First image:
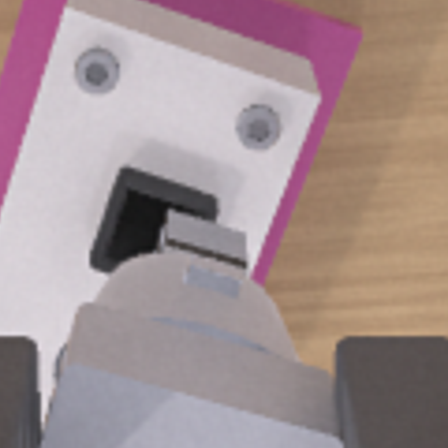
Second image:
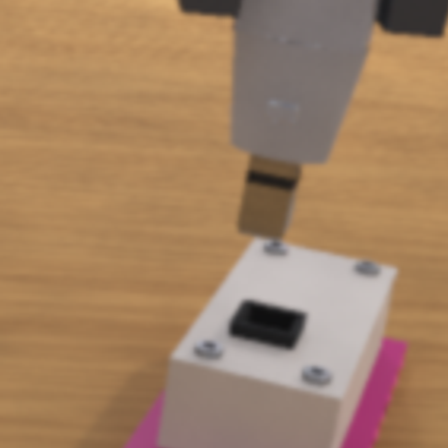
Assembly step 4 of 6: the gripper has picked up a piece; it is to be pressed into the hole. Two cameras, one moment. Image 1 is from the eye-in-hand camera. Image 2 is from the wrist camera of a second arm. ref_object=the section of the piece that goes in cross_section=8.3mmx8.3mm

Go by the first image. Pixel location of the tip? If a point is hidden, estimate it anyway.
x=195, y=254
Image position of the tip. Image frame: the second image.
x=262, y=231
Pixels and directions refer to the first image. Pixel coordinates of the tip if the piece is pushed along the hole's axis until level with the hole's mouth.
x=195, y=198
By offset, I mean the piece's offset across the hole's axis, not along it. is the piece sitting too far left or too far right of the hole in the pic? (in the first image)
too far right
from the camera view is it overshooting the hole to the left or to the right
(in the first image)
to the right
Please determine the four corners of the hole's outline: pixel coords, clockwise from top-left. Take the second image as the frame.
x=250, y=303, x=297, y=314, x=288, y=331, x=240, y=320
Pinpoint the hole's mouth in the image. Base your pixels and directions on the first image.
x=153, y=236
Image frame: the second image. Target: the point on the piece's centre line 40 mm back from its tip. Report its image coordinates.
x=306, y=10
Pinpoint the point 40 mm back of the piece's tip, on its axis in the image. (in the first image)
x=187, y=422
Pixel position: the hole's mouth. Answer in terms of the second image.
x=269, y=317
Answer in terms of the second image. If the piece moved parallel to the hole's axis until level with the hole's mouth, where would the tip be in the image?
x=246, y=325
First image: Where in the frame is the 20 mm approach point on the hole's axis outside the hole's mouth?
x=149, y=301
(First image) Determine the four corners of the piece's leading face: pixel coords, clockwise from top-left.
x=173, y=213, x=238, y=232, x=218, y=294, x=153, y=275
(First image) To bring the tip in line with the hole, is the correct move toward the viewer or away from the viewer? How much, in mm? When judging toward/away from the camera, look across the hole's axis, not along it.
Away, 4.8 mm
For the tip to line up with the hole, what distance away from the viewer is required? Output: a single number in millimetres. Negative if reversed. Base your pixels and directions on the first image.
4.8
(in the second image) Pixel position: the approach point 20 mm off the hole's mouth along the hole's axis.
x=287, y=216
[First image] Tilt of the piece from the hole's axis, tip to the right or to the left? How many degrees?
Right, 1°
